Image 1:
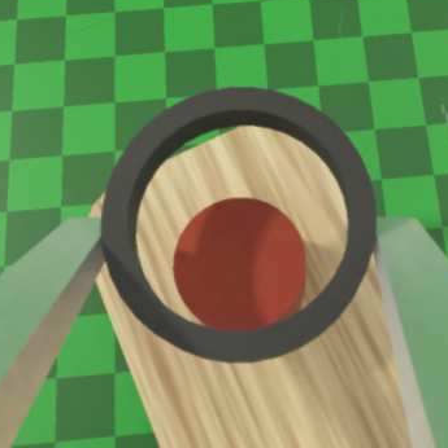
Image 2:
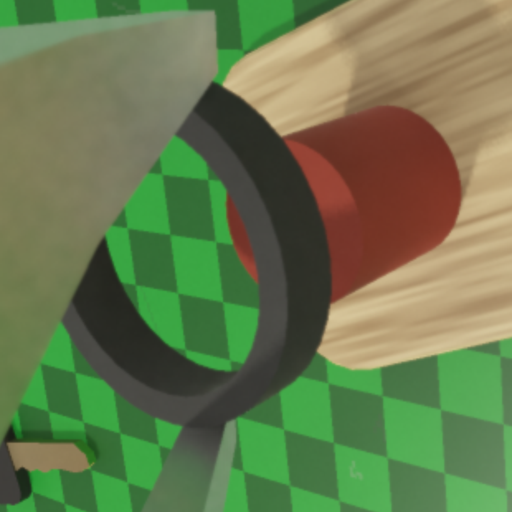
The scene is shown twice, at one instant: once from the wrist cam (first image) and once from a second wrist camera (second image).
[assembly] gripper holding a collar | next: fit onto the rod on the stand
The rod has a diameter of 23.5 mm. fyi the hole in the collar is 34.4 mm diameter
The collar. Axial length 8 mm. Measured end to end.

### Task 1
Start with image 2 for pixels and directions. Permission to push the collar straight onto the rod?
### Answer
Yes. It's lined up and straight, so slide it straight on.
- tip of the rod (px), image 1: (239, 262)
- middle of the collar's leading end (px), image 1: (242, 225)
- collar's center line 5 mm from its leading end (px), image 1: (240, 218)
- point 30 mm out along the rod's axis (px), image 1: (226, 225)
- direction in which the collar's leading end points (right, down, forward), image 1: [0.00, 0.40, 0.92]
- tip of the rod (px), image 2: (291, 225)
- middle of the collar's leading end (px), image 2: (197, 241)
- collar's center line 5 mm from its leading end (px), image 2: (168, 253)
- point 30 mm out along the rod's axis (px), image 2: (118, 298)
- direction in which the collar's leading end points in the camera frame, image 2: [0.55, -0.26, 0.79]
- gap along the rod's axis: 14.0 mm
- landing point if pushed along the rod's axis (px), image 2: (271, 212)
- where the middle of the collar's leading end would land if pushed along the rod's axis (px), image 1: (247, 242)

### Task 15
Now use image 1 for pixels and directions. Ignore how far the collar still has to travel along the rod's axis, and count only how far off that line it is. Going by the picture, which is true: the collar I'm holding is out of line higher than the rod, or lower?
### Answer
higher
